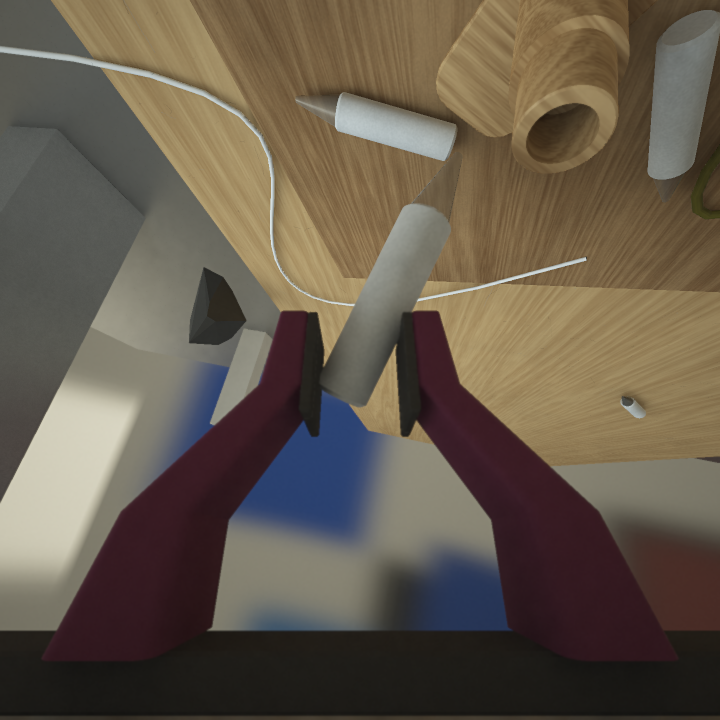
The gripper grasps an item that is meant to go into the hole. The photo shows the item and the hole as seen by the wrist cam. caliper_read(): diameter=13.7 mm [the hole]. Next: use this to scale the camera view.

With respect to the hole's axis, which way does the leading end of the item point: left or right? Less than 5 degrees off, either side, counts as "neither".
Right
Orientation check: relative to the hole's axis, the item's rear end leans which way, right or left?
Left
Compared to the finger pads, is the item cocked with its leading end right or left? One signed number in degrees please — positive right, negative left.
26
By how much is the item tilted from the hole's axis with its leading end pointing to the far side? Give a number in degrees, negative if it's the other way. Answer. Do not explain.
-9
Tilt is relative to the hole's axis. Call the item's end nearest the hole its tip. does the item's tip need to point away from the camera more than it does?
yes
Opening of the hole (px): (560, 136)
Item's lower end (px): (458, 155)
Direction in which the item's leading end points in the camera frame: [0.44, -0.90, 0.04]
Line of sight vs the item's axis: 53 degrees
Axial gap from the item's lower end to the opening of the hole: 0.45 cm
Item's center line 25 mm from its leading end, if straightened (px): (442, 245)
